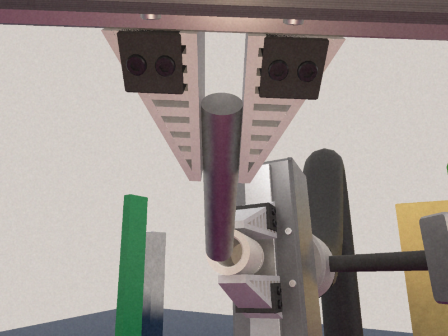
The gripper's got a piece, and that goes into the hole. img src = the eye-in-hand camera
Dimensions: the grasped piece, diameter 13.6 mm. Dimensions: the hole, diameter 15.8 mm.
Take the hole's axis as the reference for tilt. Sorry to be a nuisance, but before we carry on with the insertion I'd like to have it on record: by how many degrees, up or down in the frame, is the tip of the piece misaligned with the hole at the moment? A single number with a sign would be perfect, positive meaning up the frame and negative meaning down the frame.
-32°
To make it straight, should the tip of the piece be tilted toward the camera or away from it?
The tip should be tilted 8° toward the camera.
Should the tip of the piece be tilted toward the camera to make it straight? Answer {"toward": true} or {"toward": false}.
{"toward": true}
